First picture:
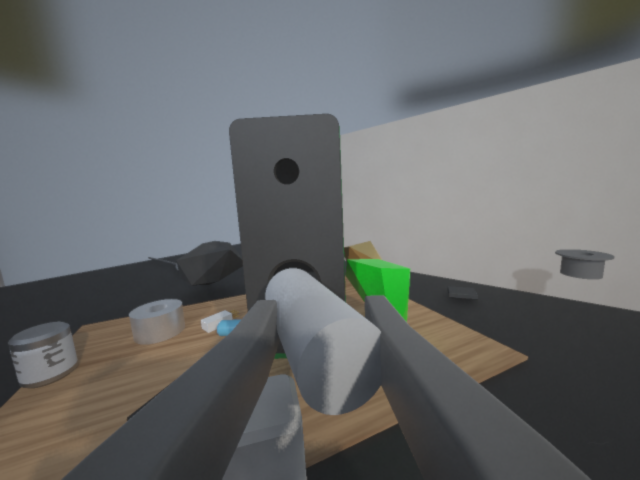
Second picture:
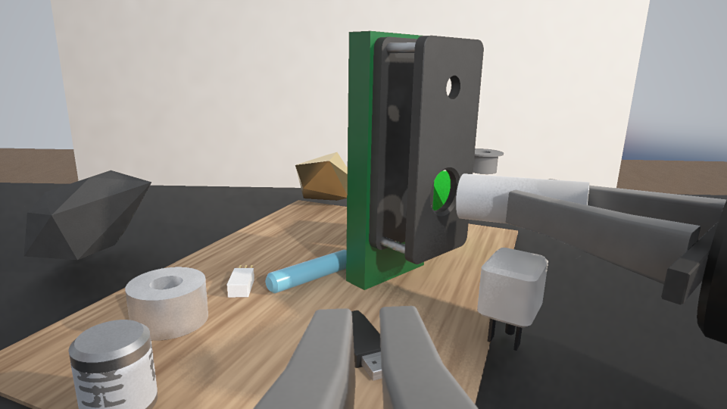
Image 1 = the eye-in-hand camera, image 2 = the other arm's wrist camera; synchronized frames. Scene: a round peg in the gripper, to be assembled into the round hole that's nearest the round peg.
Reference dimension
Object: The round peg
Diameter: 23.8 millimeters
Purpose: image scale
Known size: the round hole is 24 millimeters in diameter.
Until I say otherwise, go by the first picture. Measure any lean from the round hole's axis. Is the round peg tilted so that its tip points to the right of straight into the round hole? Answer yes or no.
no

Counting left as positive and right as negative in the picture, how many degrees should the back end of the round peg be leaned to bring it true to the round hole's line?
17°

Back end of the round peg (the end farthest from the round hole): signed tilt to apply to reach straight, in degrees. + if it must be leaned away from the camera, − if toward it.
10°

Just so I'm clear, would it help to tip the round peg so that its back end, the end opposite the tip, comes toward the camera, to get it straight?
No
